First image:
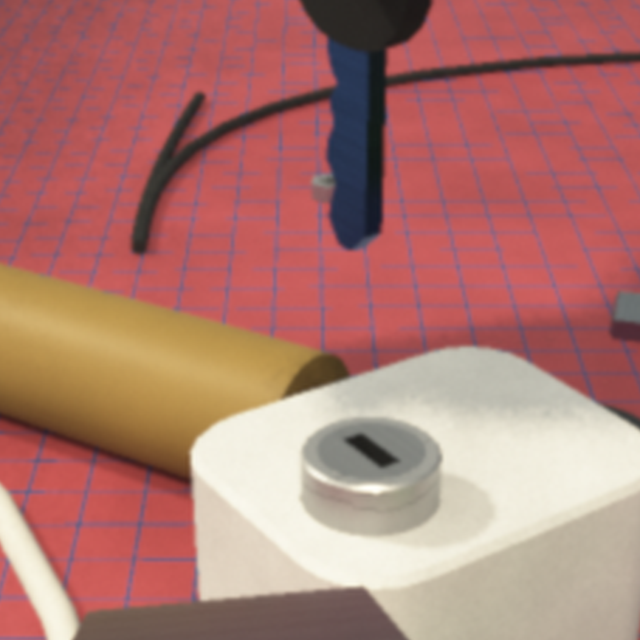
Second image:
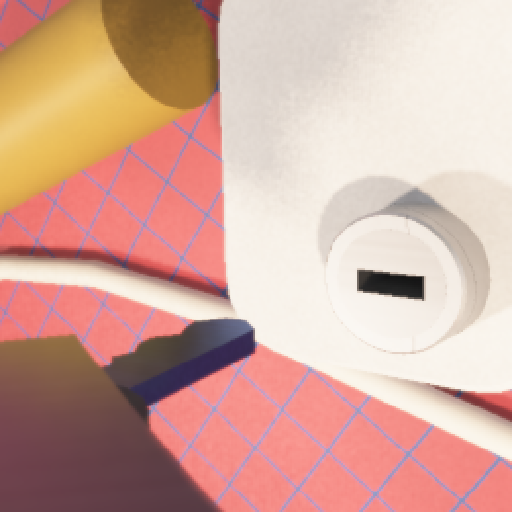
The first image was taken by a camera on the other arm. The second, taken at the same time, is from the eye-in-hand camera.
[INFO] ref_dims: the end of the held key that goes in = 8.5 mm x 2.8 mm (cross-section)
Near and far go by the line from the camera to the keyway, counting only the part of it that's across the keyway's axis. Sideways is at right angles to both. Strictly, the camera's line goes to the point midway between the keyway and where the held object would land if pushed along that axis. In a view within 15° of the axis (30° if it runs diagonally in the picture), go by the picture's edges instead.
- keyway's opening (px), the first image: [371, 450]
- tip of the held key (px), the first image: [352, 245]
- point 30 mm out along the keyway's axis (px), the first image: [373, 242]
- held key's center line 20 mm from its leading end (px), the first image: [355, 96]
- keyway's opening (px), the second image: [390, 284]
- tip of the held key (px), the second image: [235, 329]
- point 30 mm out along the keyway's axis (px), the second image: [260, 341]
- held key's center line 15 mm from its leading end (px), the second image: [160, 364]
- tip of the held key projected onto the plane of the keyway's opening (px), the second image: [356, 278]
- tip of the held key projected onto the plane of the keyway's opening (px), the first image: [352, 435]
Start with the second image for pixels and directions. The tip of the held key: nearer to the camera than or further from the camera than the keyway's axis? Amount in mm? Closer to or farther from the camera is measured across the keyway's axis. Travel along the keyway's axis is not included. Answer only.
4.0 mm further
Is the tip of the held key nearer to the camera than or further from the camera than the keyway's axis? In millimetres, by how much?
4.0 mm further
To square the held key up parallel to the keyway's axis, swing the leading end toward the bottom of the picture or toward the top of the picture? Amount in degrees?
1° down
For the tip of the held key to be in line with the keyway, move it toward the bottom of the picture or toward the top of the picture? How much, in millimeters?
2.3 mm down
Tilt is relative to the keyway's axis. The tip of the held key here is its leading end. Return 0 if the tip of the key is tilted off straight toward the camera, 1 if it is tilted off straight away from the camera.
1
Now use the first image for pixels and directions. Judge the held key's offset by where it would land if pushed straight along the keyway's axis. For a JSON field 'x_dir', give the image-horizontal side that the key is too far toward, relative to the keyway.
left
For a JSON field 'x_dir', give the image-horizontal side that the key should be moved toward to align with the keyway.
right
